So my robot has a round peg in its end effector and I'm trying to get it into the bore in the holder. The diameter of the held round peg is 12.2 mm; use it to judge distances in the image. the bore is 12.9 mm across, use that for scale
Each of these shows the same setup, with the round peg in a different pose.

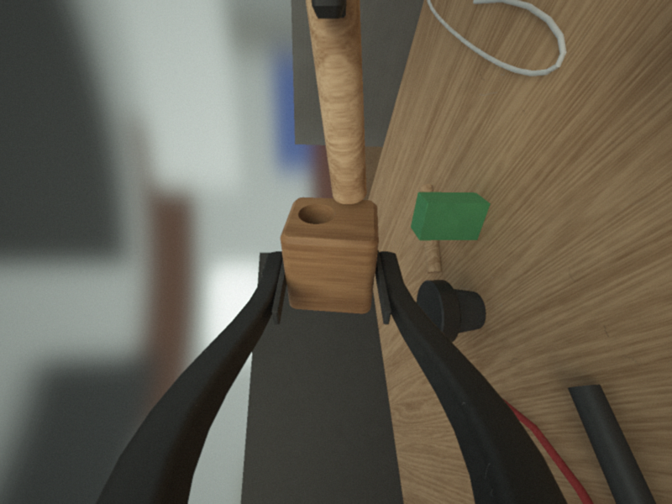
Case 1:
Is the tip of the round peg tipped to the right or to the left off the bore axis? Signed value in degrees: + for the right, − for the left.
6
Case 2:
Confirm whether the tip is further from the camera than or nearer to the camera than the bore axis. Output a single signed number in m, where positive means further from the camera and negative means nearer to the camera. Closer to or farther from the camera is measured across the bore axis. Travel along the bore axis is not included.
0.0084
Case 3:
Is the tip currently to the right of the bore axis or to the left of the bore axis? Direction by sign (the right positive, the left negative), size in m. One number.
0.0116
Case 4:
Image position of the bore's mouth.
(316, 213)
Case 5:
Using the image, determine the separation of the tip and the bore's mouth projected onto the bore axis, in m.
0.0032 m

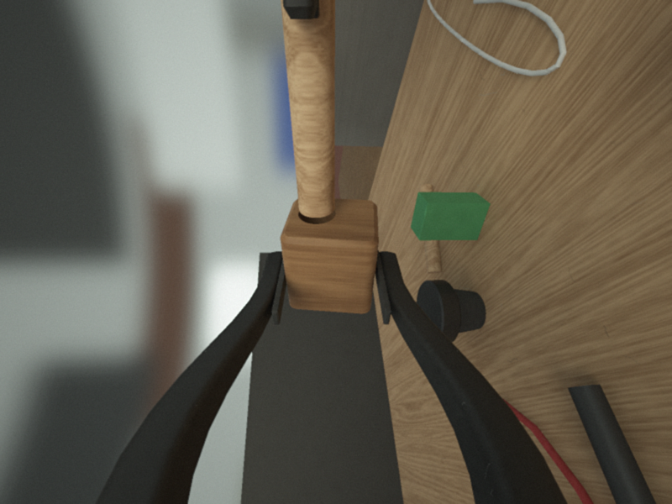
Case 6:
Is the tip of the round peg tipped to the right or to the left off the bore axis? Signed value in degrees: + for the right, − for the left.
0
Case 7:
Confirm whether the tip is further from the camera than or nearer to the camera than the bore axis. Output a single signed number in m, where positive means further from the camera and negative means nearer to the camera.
0.0000
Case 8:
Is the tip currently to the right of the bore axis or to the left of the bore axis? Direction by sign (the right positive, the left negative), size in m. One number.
0.0001
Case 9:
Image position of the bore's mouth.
(316, 213)
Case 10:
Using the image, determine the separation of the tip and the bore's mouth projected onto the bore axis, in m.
0.0023 m

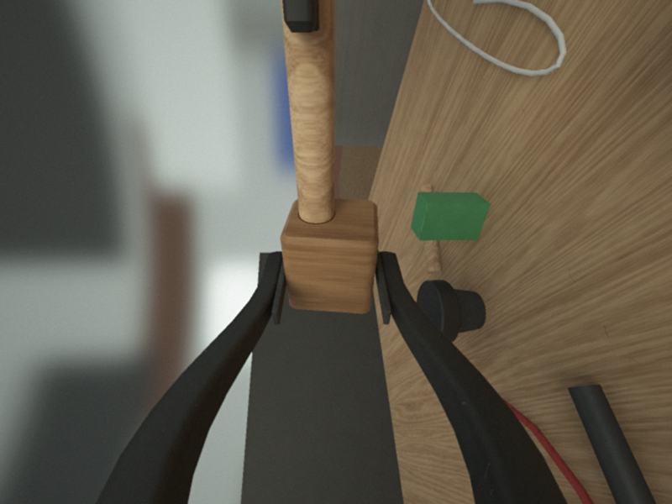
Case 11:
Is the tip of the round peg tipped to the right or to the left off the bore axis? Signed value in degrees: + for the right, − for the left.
0
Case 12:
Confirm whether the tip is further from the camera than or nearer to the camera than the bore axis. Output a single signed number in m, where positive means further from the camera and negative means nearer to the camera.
0.0000
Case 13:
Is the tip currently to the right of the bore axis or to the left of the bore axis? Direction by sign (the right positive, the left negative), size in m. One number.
0.0000
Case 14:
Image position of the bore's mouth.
(316, 213)
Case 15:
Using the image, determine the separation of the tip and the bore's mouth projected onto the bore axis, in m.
0.0001 m

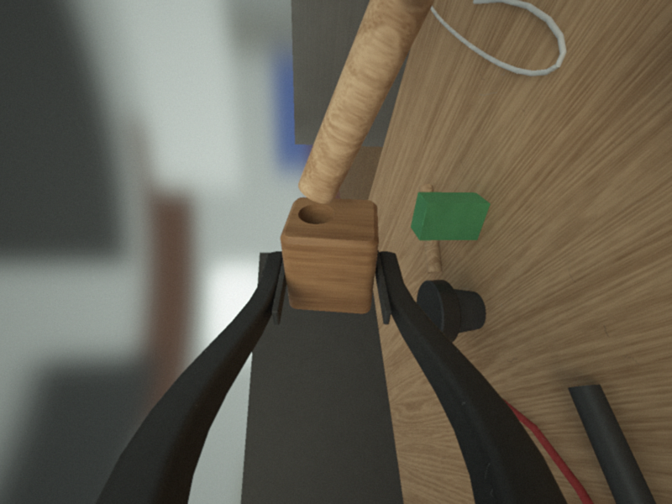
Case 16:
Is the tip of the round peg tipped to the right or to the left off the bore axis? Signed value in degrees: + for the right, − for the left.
-23
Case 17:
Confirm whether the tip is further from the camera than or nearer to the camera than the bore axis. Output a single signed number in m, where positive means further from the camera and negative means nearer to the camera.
-0.0039
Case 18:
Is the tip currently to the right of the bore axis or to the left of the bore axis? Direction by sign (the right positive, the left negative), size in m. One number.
0.0003
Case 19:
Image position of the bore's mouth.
(316, 213)
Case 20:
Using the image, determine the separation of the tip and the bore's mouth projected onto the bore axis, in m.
0.0108 m

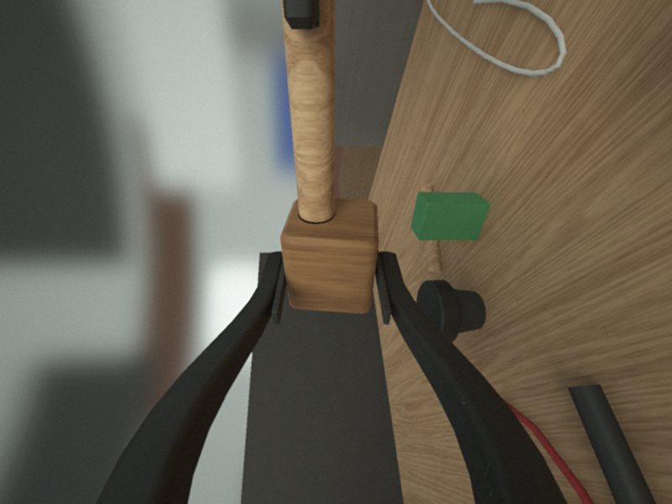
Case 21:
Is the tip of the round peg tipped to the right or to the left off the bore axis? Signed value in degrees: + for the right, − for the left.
0
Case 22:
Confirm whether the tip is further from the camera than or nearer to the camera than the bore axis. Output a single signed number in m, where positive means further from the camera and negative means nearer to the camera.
-0.0002
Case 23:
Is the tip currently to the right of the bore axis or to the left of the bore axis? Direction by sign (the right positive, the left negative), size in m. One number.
0.0000
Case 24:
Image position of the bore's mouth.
(316, 213)
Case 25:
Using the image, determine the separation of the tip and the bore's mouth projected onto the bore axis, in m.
0.0007 m

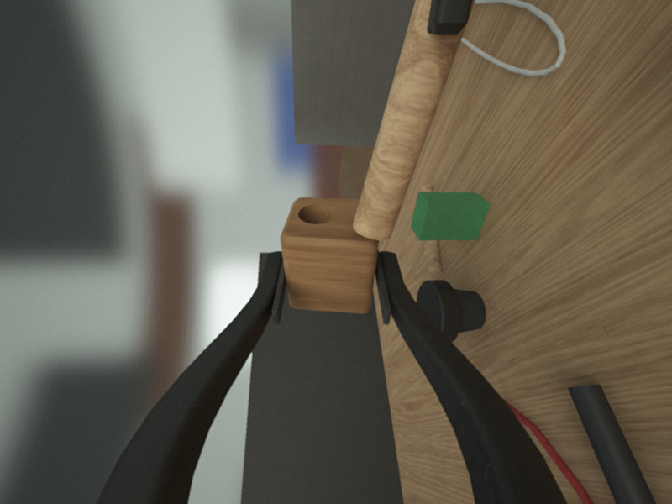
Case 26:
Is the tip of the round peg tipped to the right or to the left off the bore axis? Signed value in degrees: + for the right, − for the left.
-12
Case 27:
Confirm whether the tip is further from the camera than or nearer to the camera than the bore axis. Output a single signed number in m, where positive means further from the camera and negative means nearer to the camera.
-0.0116
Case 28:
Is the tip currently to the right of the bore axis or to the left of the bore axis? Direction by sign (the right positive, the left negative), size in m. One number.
0.0181
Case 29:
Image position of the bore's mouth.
(316, 213)
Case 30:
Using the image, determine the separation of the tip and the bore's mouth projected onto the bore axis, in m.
0.0017 m

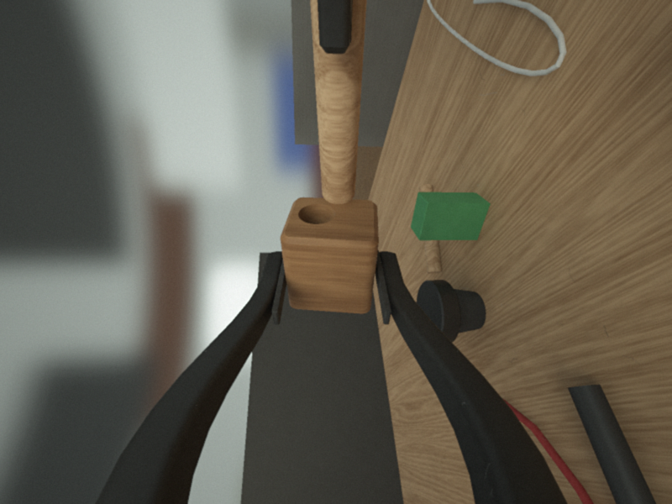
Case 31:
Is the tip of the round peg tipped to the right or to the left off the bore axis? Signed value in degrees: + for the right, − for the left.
1
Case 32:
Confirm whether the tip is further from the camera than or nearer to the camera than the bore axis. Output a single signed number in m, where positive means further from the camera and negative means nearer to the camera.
0.0117
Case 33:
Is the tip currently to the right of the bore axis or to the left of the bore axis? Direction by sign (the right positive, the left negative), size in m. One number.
0.0079
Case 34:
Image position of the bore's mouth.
(316, 213)
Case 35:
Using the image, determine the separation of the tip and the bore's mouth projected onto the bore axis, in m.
0.0018 m

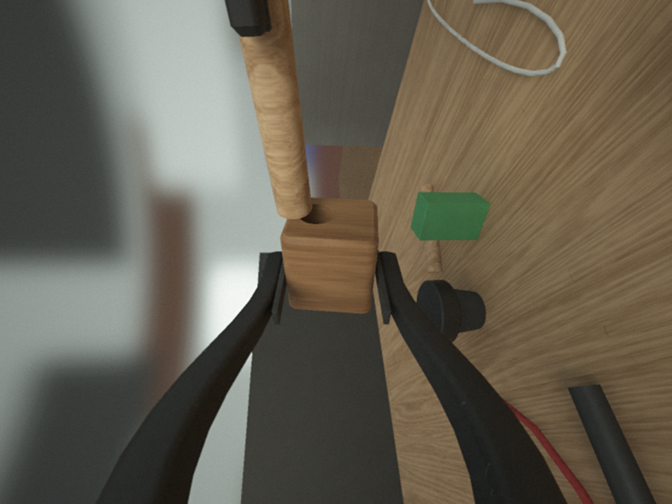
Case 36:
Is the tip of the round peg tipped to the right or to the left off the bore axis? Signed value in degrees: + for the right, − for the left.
3
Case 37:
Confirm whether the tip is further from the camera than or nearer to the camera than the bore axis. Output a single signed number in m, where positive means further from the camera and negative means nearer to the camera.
0.0026
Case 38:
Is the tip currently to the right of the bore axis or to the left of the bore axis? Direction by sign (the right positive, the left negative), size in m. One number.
-0.0076
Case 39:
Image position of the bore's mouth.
(316, 213)
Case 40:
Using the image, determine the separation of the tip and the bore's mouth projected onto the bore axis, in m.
0.0011 m
